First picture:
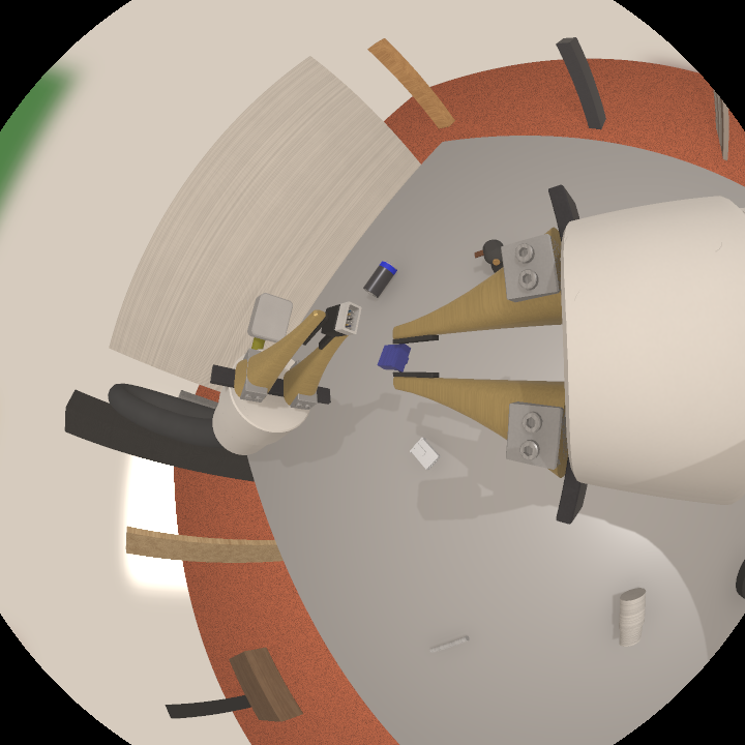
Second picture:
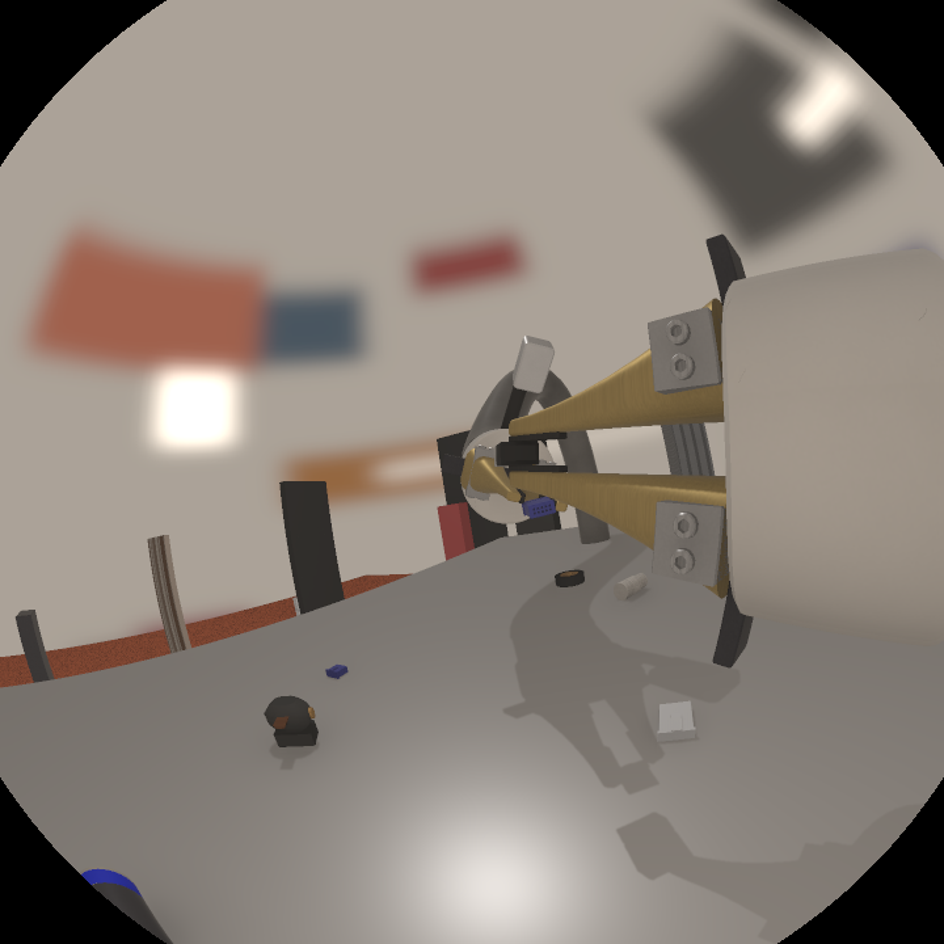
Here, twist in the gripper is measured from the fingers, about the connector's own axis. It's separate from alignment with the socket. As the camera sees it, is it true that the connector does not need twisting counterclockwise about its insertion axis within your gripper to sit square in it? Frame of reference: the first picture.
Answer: No
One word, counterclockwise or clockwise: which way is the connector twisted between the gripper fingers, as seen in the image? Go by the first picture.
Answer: clockwise
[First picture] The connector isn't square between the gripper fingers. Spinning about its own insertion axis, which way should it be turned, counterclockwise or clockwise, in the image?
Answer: counterclockwise
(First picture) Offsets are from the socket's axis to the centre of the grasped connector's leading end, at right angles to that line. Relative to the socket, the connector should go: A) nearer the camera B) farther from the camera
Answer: A
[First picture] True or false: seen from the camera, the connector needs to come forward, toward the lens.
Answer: True
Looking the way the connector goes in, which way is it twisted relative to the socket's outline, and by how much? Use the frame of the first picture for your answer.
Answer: Clockwise, 11°
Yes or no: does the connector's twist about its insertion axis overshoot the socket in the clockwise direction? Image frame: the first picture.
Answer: Yes
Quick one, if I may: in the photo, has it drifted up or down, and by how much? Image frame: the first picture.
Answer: Down, 23.5 mm
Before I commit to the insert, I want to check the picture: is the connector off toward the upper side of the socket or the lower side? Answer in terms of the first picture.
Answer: It's off toward the lower side in the picture.
